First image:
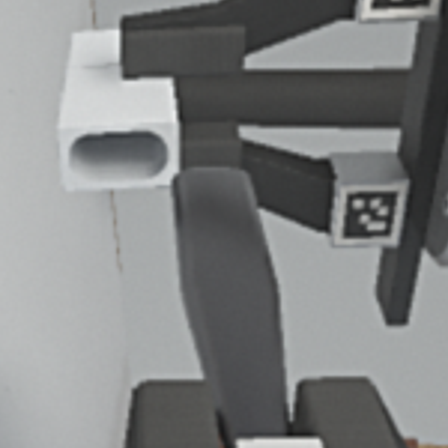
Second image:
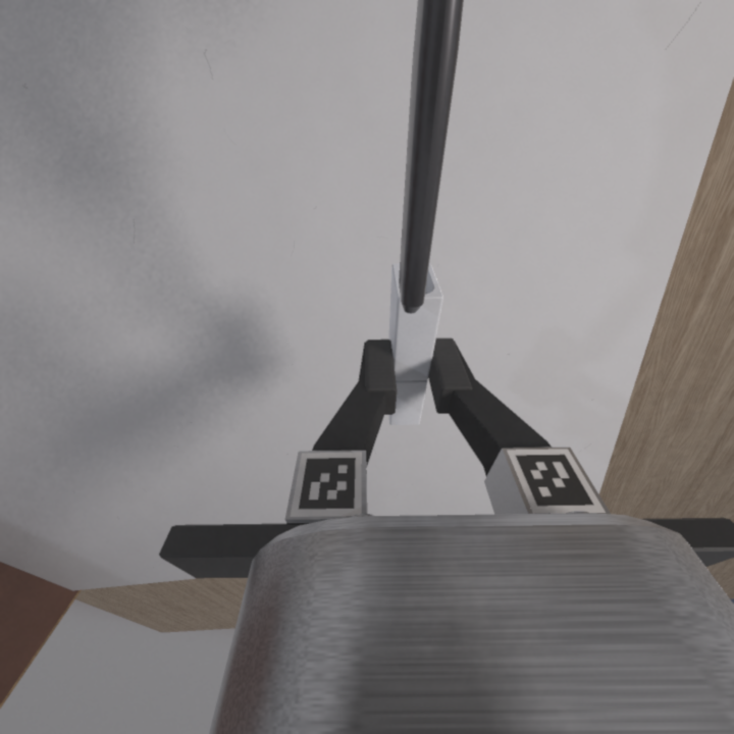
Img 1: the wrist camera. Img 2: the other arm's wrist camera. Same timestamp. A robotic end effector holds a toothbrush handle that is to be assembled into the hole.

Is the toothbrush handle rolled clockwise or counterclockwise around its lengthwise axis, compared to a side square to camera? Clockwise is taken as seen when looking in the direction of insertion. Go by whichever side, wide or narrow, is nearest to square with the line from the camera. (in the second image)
Counterclockwise
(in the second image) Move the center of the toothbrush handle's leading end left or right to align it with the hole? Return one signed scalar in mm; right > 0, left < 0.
+1
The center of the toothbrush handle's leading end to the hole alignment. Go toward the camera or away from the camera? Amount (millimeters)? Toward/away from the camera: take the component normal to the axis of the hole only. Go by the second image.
19 mm away
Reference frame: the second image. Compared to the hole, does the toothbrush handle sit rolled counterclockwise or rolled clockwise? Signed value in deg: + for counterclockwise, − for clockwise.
-2
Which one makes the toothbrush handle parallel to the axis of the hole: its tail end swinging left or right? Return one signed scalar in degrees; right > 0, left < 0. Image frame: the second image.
0
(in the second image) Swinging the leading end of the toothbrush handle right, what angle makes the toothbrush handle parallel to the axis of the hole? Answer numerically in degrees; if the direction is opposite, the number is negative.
0
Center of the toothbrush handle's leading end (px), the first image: (208, 175)
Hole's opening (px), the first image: (118, 157)
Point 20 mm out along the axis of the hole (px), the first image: (117, 199)
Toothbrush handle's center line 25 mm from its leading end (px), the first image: (218, 232)
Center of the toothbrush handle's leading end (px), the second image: (409, 303)
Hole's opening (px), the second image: (415, 278)
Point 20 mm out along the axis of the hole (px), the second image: (422, 211)
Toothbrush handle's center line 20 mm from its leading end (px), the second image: (416, 227)
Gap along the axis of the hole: 2 mm
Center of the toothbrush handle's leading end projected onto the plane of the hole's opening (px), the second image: (408, 309)
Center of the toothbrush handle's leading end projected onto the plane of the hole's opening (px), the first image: (207, 172)
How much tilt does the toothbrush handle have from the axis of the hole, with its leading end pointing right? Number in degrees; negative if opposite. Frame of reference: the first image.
0
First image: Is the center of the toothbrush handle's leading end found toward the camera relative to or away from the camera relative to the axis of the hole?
Away
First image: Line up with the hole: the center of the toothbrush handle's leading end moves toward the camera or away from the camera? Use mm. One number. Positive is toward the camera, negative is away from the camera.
+5
